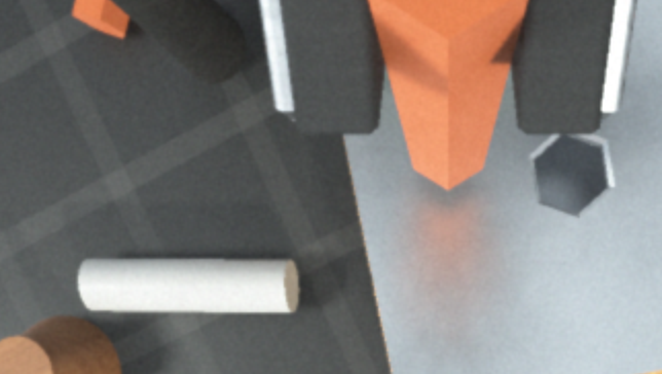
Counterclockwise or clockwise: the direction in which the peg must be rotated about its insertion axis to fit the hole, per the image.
counterclockwise
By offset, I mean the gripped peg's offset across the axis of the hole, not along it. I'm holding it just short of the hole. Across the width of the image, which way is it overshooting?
To the left.
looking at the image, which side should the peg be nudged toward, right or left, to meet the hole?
right
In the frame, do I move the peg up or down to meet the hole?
down
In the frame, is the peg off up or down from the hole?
up
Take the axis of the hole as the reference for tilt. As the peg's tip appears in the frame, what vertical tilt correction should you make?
Tip tilted down
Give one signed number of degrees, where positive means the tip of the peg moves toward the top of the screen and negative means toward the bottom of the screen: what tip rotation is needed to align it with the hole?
-6
